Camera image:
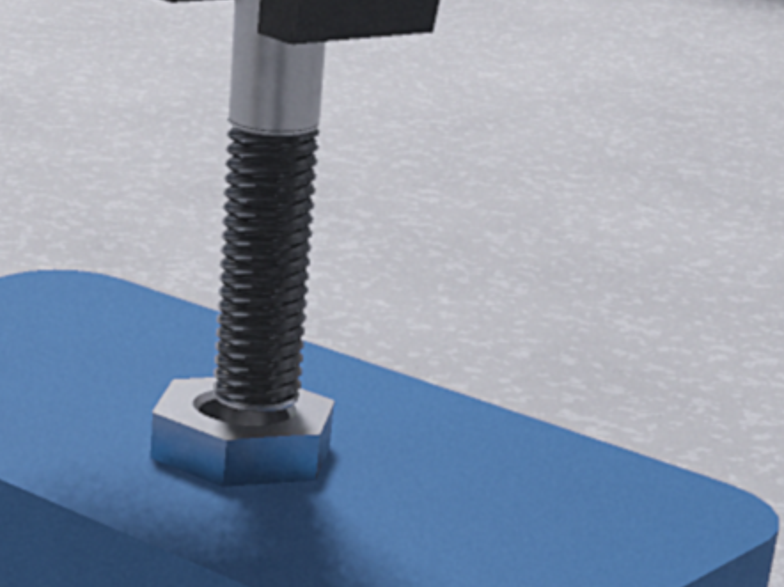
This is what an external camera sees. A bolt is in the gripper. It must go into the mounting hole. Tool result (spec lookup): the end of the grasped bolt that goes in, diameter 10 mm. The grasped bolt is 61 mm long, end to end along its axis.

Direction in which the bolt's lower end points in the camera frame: [-0.03, 0.89, 0.45]
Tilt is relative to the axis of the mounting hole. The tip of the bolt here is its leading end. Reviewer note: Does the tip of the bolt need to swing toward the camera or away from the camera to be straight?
The tip needs to swing 2° toward the camera.
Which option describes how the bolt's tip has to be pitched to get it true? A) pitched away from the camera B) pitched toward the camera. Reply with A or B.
B
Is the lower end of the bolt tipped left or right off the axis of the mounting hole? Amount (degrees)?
1° right
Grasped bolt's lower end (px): x=256, y=396
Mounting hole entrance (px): x=244, y=406
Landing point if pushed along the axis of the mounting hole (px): x=255, y=408
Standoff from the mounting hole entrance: 1.4 mm
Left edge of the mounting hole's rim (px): x=199, y=402
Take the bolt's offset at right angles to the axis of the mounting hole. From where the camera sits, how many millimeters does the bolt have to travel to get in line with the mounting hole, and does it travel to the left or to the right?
1.2 mm, to the left
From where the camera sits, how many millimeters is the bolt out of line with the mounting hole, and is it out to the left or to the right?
1.2 mm, to the right
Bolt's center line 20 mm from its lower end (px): x=267, y=224
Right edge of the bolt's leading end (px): x=299, y=398
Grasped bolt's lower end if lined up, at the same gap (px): x=245, y=394
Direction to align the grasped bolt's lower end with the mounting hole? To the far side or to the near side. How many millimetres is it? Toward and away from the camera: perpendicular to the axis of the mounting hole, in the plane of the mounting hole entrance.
0.4 mm to the far side
